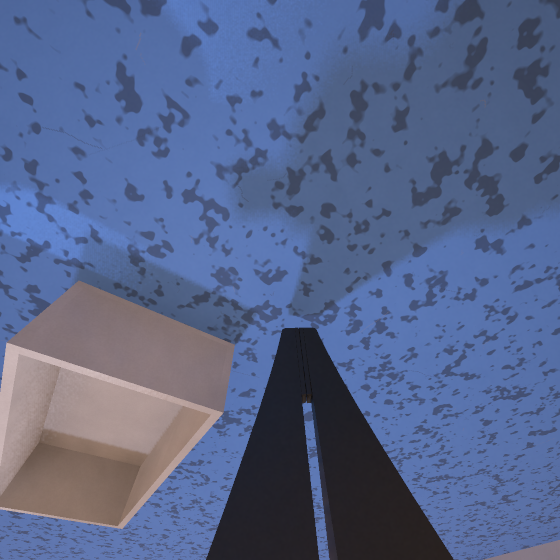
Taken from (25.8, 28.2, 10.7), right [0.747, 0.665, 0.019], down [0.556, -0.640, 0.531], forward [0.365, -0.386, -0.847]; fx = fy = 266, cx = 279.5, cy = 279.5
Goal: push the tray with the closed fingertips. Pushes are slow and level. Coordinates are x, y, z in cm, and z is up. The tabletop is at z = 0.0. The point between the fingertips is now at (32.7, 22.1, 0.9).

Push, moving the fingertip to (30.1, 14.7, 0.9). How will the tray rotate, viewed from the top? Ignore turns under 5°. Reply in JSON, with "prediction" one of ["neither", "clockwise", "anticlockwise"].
{"prediction": "neither"}

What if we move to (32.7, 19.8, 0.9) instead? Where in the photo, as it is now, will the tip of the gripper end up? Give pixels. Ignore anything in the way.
(267, 356)

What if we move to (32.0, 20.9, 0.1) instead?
(271, 328)
